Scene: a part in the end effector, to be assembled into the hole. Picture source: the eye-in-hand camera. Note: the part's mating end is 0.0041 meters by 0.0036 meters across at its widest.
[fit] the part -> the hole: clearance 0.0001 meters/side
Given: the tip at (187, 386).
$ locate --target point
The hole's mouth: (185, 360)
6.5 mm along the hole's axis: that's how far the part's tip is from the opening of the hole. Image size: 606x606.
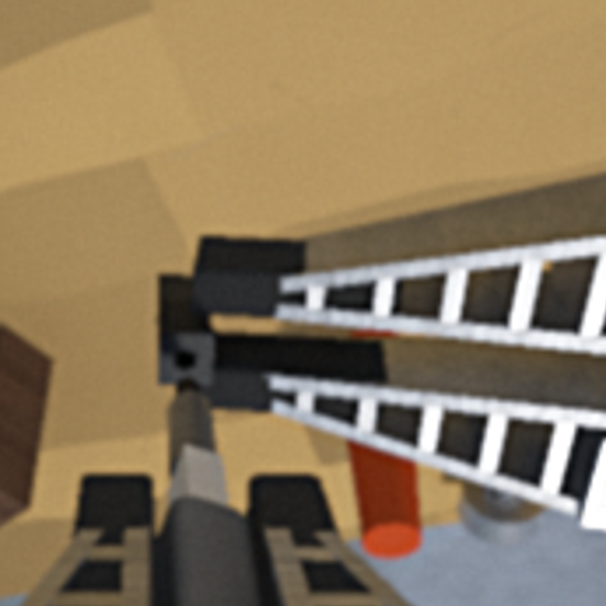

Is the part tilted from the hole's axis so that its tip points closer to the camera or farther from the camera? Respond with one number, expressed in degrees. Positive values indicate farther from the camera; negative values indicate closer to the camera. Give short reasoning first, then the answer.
Tip at (187, 386)
50 mm back along its center line: (200, 536)
If it were straight, that would be at (200, 593)
The difference has a component of 52.8 px closer to the camera
At about 6.46 px/mm, that's 52.8 / 6.46 = 8.2 mm
Its rear end leans asin(8.2 / 50) = 9° that way, so its tip points farther from the camera
Answer: 9
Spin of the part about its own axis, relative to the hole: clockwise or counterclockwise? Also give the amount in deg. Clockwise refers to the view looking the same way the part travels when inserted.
Can't tell exactly from this view: probably between 38° clockwise and 1° clockwise. A closer look or another angle would help.
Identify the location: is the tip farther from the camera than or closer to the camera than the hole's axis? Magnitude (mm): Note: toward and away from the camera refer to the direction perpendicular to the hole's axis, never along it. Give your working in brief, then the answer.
Tip at (187, 386), hole at (185, 360)
Gap along the axis ≈ 6.5 mm
Pushed straight in, it lands at (185, 367)
Its miss has a component of 7.0 px farther from the camera
Scale that way ≈ 5.32 px/mm
Offset = 7.0 / 5.32 = 1.3 mm
Answer: 1.3 mm farther
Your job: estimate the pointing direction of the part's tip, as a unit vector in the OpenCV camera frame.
[-0.01, -0.41, 0.91]
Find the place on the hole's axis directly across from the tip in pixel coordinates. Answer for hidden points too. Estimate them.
(186, 379)
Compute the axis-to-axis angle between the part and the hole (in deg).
9
